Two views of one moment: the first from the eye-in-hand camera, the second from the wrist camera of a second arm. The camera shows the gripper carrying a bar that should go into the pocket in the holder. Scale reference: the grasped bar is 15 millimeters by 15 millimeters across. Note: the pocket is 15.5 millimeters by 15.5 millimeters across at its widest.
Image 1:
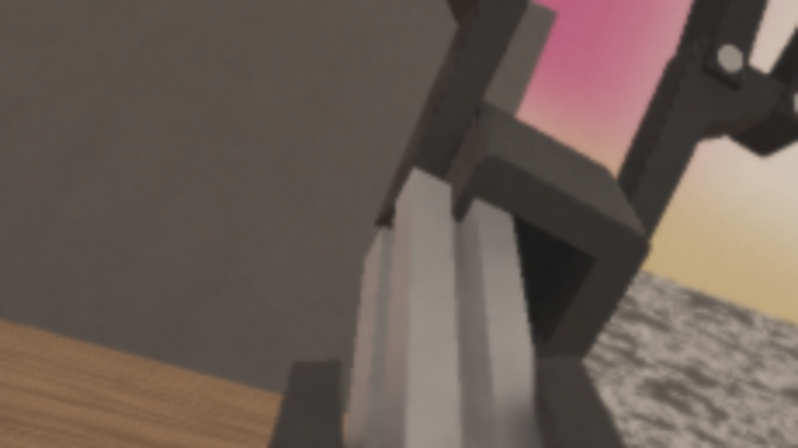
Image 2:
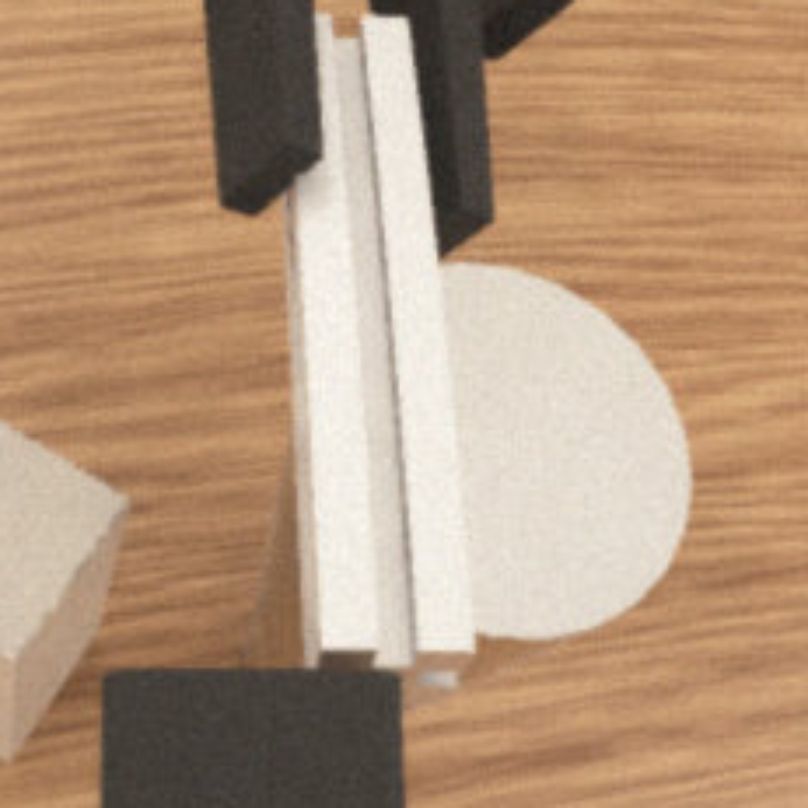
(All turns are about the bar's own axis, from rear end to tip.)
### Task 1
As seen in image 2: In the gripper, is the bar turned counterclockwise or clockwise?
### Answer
counterclockwise
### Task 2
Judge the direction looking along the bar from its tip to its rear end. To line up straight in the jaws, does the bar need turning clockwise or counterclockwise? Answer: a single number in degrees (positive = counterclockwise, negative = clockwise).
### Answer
-27.4
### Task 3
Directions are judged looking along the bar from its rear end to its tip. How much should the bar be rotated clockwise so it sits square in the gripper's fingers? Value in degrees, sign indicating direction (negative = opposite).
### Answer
-27.4
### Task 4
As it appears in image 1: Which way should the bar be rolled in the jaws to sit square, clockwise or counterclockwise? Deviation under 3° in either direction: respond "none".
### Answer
counterclockwise
